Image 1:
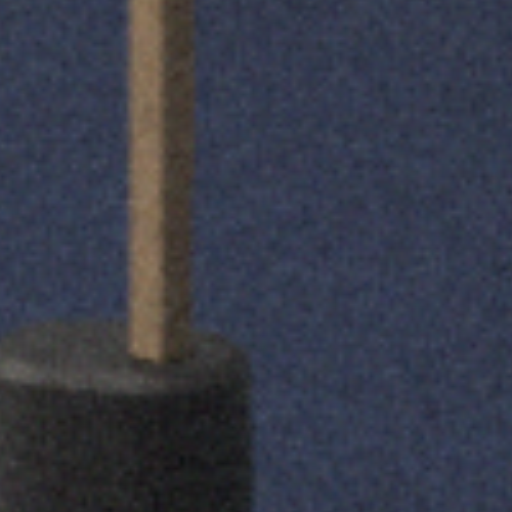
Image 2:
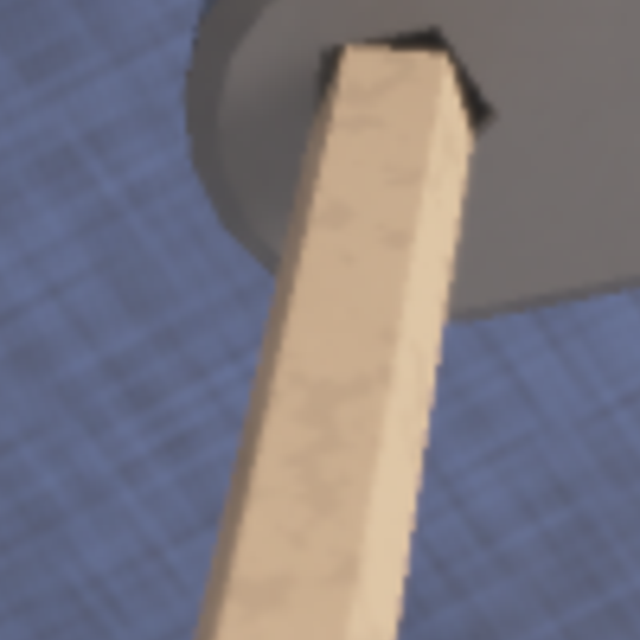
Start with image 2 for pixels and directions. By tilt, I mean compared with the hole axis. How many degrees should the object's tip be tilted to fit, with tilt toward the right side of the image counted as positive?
-2°

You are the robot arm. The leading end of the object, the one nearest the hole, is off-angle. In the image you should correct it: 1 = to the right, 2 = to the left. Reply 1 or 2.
2

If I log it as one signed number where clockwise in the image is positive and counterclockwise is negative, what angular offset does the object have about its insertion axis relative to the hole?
17°

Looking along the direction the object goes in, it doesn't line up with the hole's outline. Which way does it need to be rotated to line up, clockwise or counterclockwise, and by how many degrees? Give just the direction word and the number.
counterclockwise 17

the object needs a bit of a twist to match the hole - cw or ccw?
ccw
